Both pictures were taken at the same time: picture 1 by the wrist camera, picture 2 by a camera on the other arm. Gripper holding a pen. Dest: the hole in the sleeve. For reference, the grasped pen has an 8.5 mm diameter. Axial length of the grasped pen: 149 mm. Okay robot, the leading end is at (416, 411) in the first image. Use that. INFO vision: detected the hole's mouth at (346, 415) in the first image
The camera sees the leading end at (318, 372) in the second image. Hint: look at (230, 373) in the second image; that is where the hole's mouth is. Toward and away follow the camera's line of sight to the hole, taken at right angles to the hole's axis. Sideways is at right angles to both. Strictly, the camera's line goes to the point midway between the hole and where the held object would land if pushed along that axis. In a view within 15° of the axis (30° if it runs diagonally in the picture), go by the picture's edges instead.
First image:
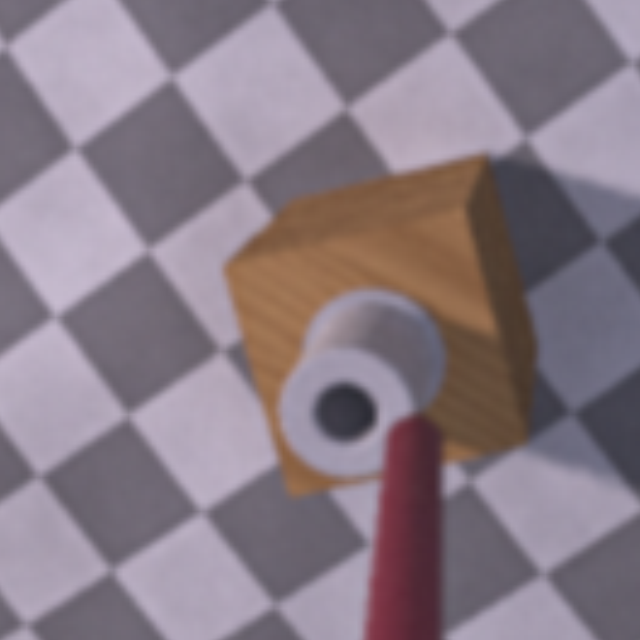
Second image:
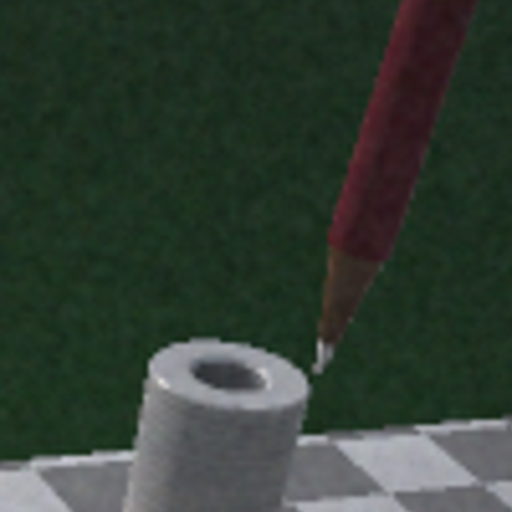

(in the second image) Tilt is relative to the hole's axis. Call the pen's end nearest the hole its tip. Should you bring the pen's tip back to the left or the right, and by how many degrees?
The right, 5°

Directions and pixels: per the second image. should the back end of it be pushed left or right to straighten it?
left
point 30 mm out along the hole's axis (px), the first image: (317, 475)
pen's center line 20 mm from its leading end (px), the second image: (366, 224)
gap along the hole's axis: 1.9 mm
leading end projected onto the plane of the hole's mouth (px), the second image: (315, 386)
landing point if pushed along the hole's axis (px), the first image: (417, 407)
